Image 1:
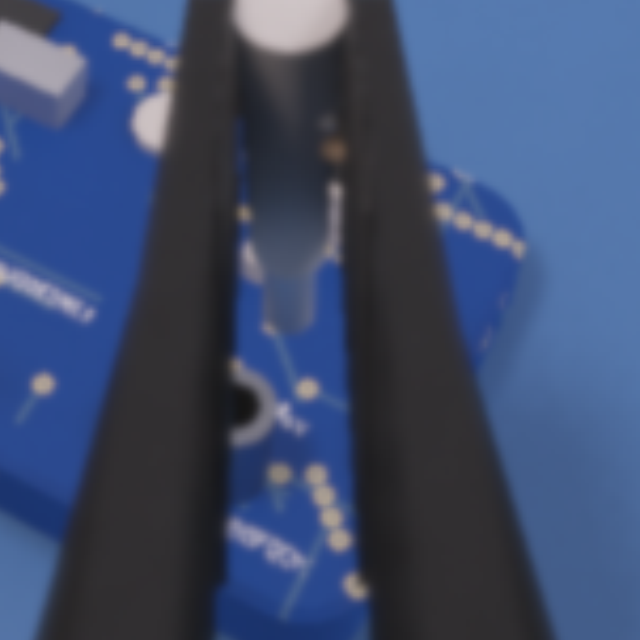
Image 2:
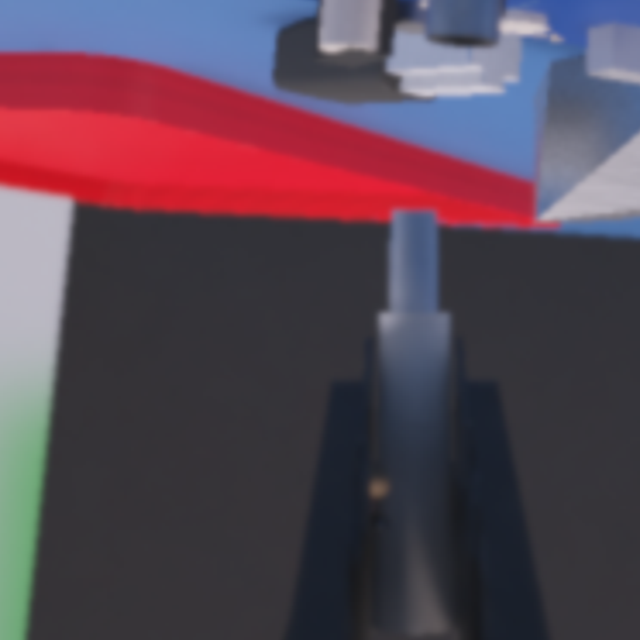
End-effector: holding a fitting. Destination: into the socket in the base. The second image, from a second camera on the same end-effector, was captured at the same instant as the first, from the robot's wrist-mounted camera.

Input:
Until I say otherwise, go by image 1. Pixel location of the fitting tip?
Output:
[288, 312]

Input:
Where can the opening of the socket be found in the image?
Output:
[236, 405]

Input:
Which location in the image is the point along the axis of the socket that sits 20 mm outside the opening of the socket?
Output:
[253, 258]

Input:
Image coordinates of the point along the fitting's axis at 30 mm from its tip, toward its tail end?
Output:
[289, 52]

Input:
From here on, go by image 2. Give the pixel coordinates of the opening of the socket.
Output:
[461, 41]

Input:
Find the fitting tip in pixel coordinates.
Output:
[414, 211]

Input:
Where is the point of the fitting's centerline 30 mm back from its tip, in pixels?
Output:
[414, 569]

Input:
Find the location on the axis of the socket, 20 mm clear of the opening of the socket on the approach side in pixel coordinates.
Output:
[445, 266]

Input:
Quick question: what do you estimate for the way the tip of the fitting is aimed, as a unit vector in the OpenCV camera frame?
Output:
[0.00, -0.99, 0.15]

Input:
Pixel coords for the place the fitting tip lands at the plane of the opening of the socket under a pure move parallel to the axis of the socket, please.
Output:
[428, 35]

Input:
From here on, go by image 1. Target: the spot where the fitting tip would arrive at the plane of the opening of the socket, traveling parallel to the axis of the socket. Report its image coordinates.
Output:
[273, 424]

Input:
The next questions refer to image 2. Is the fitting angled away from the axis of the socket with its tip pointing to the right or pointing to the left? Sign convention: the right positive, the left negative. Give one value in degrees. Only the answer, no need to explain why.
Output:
-5

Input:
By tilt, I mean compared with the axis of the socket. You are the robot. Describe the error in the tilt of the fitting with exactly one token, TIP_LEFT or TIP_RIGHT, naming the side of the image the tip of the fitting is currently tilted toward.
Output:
TIP_LEFT

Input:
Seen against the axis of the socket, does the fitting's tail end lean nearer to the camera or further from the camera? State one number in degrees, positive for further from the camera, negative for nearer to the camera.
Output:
0

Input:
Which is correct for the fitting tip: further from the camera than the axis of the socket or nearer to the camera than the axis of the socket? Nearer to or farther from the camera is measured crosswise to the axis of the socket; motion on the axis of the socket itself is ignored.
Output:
nearer

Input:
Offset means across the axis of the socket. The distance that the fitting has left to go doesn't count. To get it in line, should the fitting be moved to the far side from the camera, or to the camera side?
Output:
To the far side from the camera, 1.5 mm.
